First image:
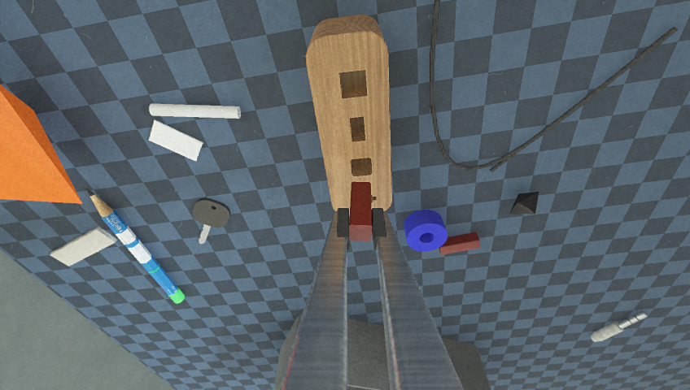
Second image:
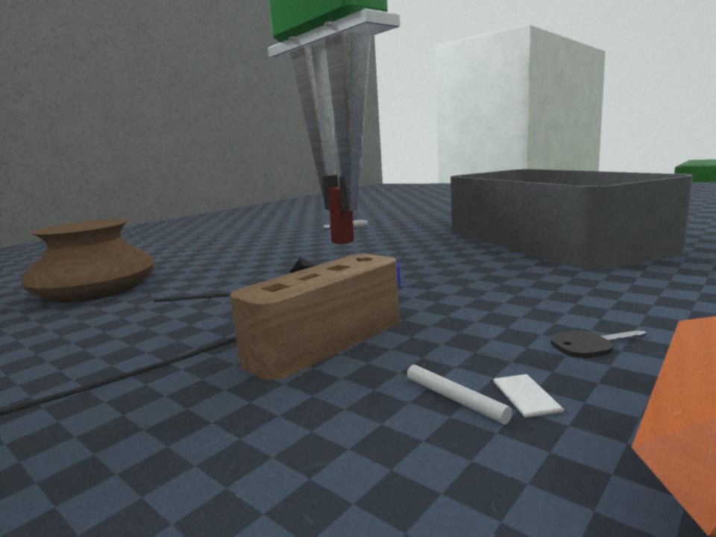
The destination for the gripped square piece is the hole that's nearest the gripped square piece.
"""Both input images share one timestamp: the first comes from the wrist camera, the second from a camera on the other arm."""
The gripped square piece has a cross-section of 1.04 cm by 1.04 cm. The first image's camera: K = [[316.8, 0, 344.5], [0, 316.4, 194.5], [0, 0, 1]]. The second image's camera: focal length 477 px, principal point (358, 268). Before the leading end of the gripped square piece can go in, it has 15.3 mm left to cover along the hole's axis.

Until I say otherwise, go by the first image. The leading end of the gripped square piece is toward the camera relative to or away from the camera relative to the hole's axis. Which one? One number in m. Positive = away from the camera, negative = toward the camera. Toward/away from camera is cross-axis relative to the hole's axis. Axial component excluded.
0.004
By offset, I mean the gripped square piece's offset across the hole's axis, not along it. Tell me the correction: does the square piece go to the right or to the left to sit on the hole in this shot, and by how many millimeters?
To the right, 1 millimeter
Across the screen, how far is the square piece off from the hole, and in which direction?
1 mm to the left
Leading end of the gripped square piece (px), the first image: (360, 189)
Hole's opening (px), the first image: (361, 167)
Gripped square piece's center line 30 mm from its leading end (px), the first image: (360, 229)
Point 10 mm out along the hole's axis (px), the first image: (362, 177)
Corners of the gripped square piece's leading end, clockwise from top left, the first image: (351, 181), (370, 182), (370, 197), (351, 196)
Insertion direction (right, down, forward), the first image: [0.00, -0.62, 0.78]
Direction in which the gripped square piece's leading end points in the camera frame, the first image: [0.05, -0.63, 0.78]
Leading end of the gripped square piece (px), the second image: (342, 242)
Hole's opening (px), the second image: (338, 267)
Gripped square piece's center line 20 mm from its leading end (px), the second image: (341, 209)
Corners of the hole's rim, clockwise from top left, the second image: (324, 268), (338, 264), (352, 266), (338, 271)
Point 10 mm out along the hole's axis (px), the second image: (336, 251)
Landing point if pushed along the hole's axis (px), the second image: (344, 266)
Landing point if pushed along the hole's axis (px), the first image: (359, 173)
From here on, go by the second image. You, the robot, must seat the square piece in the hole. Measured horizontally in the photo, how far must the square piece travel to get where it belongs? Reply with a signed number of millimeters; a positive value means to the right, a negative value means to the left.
-4 mm
